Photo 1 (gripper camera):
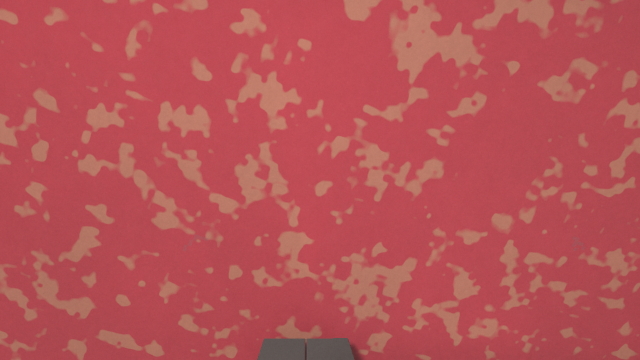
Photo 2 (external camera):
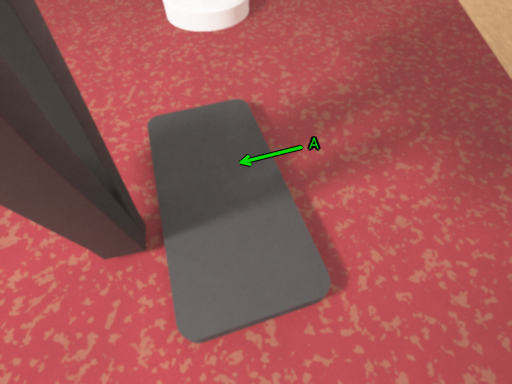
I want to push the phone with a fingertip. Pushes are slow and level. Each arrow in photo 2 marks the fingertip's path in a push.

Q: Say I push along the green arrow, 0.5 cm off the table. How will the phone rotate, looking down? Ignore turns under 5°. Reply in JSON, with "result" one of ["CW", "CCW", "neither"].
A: {"result": "CCW"}
